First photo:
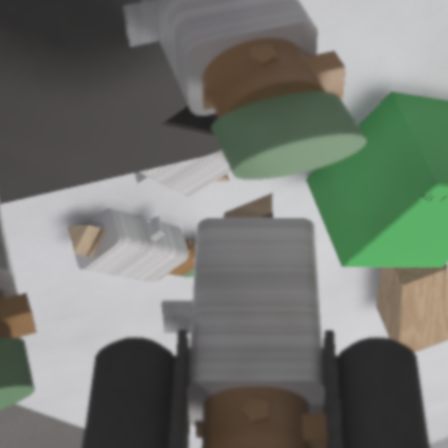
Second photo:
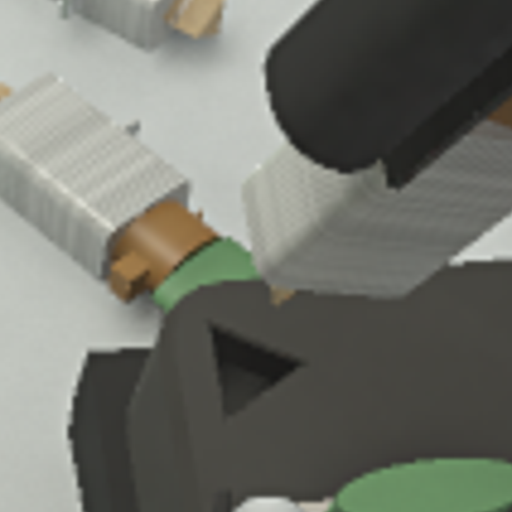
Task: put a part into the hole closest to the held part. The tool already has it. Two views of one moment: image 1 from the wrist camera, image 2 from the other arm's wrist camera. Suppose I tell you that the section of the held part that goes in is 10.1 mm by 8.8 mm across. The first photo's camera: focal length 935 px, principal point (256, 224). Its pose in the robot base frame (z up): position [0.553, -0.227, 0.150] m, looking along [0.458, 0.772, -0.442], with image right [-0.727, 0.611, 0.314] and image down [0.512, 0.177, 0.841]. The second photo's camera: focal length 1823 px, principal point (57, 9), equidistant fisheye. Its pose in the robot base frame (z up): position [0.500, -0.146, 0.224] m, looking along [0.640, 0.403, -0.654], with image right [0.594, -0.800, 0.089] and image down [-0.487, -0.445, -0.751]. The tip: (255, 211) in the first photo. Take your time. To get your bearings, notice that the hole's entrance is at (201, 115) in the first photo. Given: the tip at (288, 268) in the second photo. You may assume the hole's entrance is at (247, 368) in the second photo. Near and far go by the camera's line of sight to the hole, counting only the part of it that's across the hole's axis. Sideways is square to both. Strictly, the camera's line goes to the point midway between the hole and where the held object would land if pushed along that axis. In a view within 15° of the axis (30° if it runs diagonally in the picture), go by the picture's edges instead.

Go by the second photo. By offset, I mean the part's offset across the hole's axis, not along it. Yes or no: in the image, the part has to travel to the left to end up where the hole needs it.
No
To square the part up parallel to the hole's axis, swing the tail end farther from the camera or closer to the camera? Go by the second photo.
Closer
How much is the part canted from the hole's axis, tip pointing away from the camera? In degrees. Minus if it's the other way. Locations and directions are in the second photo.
-10
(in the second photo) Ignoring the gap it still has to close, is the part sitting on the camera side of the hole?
Yes
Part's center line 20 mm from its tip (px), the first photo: (255, 299)
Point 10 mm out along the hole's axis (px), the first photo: (216, 148)
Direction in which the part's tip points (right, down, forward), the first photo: [0.00, -0.73, 0.69]
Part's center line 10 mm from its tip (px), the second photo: (337, 227)
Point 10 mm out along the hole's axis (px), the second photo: (265, 334)
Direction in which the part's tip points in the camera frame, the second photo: [-0.44, 0.54, 0.72]
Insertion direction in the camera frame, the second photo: [-0.12, 0.57, 0.81]
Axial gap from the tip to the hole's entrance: 28.5 mm
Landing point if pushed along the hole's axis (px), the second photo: (234, 372)
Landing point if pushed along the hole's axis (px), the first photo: (209, 111)
